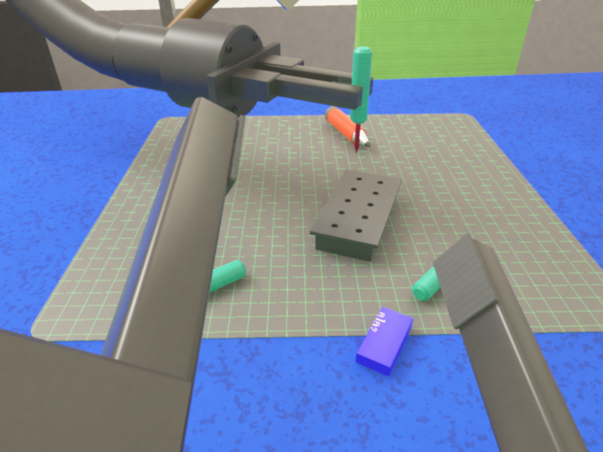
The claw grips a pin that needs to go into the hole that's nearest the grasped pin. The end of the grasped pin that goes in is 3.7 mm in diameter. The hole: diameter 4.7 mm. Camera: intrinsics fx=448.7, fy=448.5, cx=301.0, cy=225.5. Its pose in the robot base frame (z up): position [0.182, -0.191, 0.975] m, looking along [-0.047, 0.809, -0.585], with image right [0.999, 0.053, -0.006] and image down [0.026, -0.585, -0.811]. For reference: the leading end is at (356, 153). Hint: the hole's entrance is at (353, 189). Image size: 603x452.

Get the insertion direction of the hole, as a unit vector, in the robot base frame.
[0.00, 0.00, -1.00]

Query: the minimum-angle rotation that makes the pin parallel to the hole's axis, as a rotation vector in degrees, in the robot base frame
[2, 0, 0]

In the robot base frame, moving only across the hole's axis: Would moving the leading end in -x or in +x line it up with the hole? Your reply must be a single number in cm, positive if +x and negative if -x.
0.00

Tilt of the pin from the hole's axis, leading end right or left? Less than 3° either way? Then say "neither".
neither

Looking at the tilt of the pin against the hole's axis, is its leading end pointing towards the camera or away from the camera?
Towards

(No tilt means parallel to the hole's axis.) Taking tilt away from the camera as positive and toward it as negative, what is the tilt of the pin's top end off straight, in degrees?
+2°
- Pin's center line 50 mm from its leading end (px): (360, 83)
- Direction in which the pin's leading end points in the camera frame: [0.01, 0.83, 0.55]
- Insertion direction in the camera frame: [0.01, 0.81, 0.59]
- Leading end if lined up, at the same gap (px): (356, 153)
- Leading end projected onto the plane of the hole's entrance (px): (353, 189)
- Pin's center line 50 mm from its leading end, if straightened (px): (361, 84)
